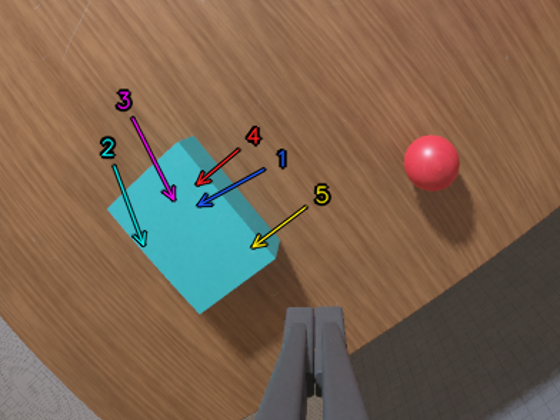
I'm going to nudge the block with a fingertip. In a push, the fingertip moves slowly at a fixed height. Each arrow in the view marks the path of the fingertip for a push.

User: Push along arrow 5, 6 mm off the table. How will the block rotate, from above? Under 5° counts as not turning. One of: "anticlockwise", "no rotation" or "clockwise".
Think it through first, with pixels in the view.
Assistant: The push goes from [305, 207] to [253, 246].
In the view, it goes mostly left.
The center of mass is at [195, 224]. Projected to the push's height, it's at [199, 219].
The push's line passes below the center of mass.
Pushing left, below the center of mass, turns it clockwise.
Answer: clockwise
